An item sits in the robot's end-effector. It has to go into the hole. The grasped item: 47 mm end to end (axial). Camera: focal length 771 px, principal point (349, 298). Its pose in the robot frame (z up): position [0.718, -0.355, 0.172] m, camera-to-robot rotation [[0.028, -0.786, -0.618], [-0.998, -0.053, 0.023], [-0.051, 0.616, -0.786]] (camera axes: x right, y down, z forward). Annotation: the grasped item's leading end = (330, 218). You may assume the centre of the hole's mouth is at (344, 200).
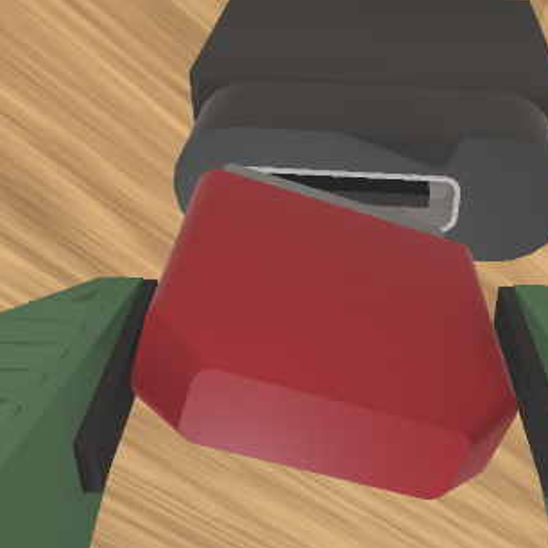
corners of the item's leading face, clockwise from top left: (224, 159), (447, 229), (427, 272), (210, 207)
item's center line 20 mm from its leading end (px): (329, 289)
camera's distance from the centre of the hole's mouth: 12.2 cm
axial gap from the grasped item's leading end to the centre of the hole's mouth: 0.0102 m
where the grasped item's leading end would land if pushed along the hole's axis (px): (335, 183)

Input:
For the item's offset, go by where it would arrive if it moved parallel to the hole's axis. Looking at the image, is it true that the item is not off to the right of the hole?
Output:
Yes

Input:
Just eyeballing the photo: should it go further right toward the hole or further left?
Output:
It should go further right.

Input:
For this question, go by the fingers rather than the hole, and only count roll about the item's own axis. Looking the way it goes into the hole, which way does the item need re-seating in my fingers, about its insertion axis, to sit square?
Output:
Counterclockwise

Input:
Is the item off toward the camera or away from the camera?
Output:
toward the camera

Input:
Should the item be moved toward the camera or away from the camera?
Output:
away from the camera

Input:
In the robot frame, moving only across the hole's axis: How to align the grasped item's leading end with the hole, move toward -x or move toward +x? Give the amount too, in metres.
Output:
0.0030 m -x

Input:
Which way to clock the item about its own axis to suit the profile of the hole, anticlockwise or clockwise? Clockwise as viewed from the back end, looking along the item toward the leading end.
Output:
anticlockwise

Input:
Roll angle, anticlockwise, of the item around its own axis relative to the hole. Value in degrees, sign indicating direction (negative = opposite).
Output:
-17

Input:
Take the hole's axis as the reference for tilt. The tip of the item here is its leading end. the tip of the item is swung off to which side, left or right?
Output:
left

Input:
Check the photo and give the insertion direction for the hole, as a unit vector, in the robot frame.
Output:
[0.00, 0.00, -1.00]

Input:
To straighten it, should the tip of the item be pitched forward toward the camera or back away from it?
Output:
The tip should be pitched forward toward the camera.

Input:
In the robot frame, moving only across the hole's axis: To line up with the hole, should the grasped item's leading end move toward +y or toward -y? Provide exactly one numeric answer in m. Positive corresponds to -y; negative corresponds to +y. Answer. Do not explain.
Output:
0.0014
